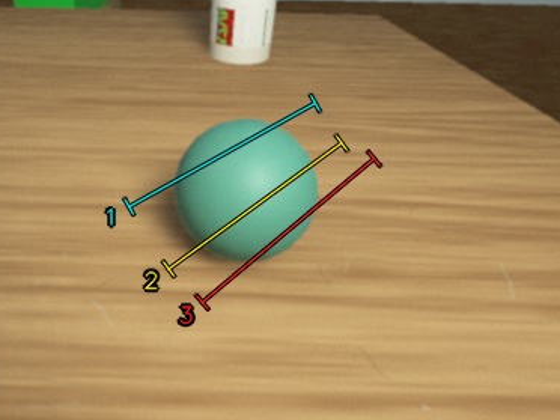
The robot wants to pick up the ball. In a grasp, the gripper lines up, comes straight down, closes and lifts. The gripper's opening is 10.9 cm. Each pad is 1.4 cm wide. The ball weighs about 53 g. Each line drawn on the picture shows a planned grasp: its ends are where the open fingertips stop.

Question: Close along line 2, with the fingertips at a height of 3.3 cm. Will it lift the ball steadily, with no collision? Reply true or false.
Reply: true
